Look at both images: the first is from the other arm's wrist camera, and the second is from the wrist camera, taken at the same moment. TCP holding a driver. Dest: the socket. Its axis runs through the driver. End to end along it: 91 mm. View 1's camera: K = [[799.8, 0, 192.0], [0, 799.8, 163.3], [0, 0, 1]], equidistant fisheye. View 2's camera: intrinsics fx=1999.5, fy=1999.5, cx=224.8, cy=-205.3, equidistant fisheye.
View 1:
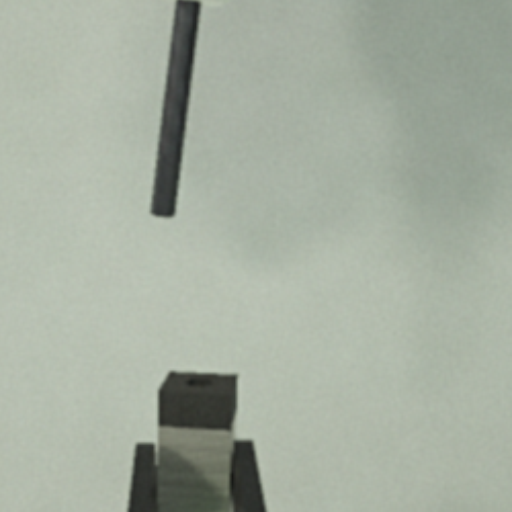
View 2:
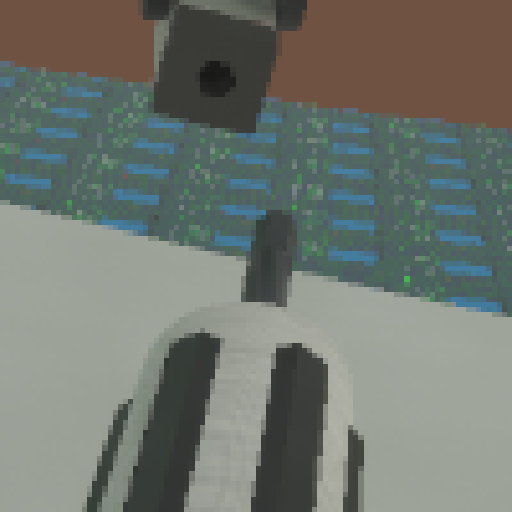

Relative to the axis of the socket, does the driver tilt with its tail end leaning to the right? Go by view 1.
Yes

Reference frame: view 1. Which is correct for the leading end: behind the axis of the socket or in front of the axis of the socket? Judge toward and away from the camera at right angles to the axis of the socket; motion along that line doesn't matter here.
Behind

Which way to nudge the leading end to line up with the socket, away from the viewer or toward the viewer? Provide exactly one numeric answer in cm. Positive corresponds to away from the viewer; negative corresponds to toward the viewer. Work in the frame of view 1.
-0.44

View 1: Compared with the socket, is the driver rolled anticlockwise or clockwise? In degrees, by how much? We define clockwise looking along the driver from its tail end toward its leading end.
Unclear from this view: probably between 14 deg clockwise and 20 deg anticlockwise. A closer look or another angle would help.

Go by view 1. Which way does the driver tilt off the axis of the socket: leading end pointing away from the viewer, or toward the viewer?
Away
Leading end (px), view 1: (162, 215)
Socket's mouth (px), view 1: (199, 382)
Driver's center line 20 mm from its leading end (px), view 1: (177, 90)
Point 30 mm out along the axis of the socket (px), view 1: (200, 193)
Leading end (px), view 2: (276, 226)
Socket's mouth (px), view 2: (215, 79)
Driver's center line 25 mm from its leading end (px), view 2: (257, 334)
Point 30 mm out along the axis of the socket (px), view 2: (220, 196)
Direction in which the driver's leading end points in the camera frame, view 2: [0.09, -0.16, 0.98]
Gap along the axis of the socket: 2.61 cm
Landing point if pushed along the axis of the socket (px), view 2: (265, 122)
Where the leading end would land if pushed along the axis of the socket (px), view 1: (162, 373)

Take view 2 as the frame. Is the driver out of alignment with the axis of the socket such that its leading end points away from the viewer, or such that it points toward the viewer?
Away

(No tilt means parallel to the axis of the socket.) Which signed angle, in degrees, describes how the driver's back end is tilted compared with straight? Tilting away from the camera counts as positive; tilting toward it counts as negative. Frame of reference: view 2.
-5°
